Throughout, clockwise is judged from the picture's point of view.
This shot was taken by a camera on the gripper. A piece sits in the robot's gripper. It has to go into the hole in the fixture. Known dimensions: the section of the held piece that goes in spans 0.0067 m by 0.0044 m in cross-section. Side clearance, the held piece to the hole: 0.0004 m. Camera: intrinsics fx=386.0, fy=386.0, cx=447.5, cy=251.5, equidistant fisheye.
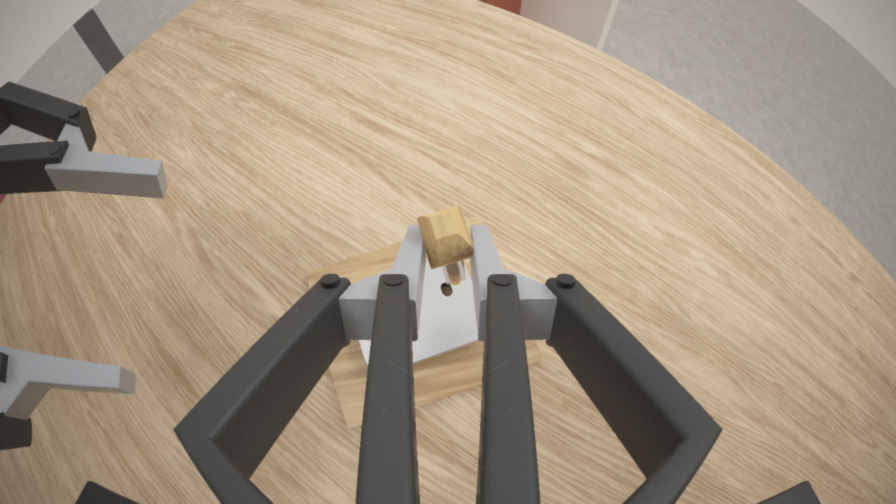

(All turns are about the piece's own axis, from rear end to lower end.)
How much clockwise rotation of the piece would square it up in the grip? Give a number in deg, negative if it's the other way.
+16
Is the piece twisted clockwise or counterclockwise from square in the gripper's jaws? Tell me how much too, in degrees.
16 deg counterclockwise
